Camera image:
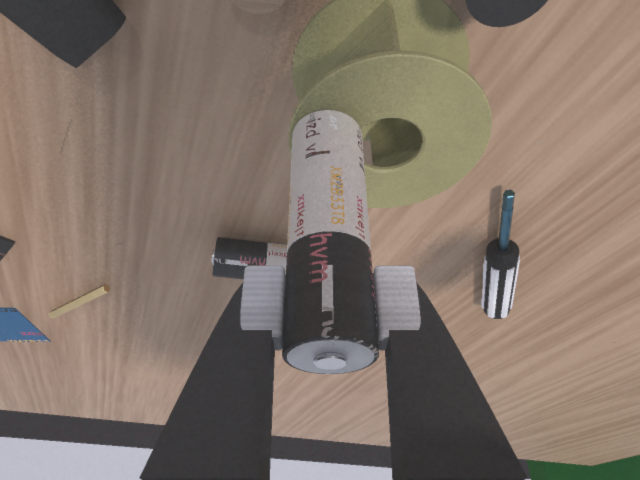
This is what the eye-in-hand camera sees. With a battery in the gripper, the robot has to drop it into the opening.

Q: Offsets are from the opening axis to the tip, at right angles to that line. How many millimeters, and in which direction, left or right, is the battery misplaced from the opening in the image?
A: 18.5 mm, left
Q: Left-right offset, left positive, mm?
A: 18.5 mm
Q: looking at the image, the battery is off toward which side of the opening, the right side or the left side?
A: the left side
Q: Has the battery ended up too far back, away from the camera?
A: No
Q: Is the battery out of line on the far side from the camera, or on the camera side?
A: On the camera side, 7.6 mm.
